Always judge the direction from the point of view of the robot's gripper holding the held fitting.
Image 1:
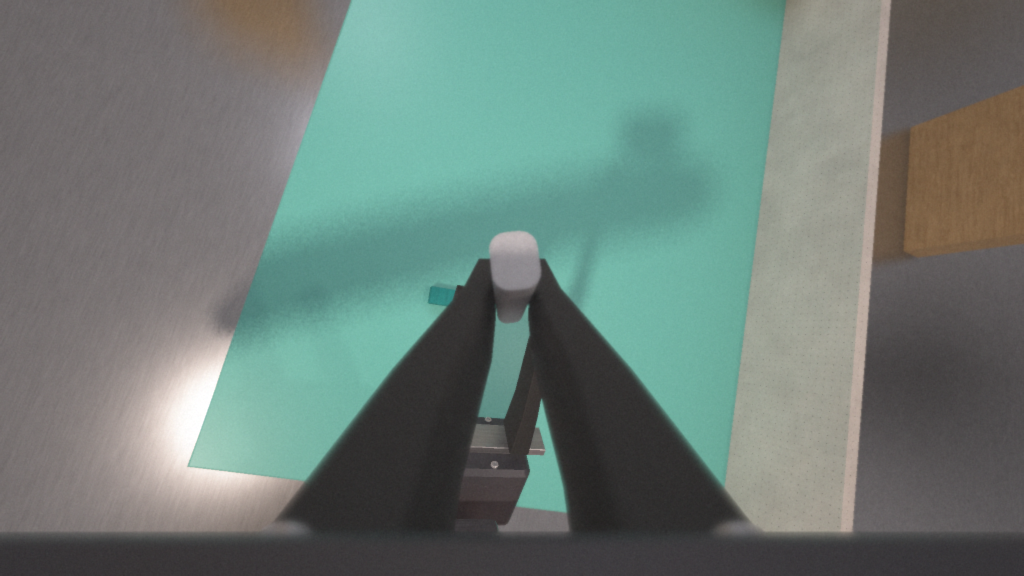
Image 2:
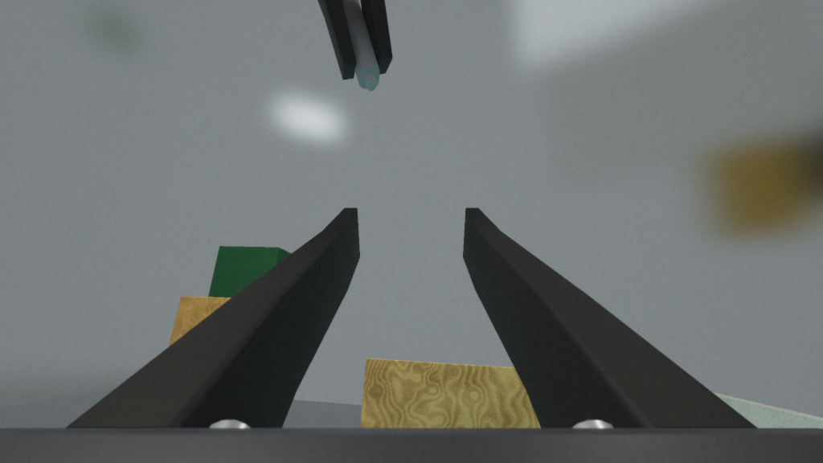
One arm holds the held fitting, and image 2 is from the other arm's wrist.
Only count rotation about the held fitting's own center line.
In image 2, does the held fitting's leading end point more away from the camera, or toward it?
Toward
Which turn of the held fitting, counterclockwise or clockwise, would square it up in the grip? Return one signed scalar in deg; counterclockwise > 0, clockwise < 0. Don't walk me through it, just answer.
-7
